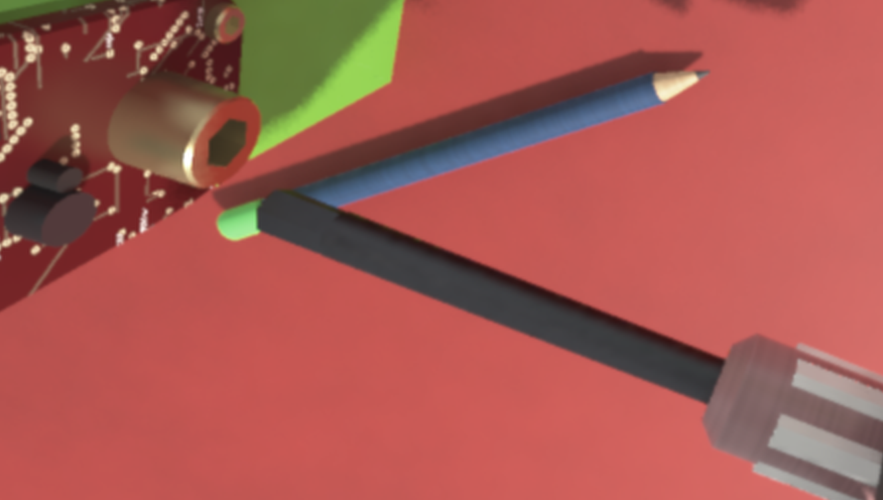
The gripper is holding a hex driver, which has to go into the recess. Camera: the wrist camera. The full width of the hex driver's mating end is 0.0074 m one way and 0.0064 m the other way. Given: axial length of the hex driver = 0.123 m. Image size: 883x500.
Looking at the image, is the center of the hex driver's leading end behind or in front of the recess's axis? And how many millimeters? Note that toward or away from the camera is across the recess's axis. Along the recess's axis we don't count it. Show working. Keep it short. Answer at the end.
Tip at (271, 208), recess at (227, 143)
Gap along the axis ≈ 6.9 mm
Pushed straight in, it lands at (222, 192)
Its miss has a component of 19.5 px away from the viewer
Scale that way ≈ 4.19 px/mm
Offset = 19.5 / 4.19 = 4.7 mm
Answer: 4.7 mm behind
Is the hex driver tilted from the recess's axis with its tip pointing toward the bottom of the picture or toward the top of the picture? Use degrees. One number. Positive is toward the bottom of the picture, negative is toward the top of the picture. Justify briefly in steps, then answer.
Tip at (271, 208)
50 mm back along its center line: (592, 333)
If it were straight, that would be at (602, 316)
The difference has a component of 18.3 px toward the bottom of the picture
At about 6.72 px/mm, that's 18.3 / 6.72 = 2.7 mm
Its back end leans asin(2.7 / 50) = 3° that way, so its tip points toward the top of the picture
Answer: -3
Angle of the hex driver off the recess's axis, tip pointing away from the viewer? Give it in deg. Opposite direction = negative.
4
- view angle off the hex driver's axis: 60 degrees
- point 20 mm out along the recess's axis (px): (372, 191)
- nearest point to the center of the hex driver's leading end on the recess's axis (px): (278, 160)
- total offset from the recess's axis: 8.2 mm
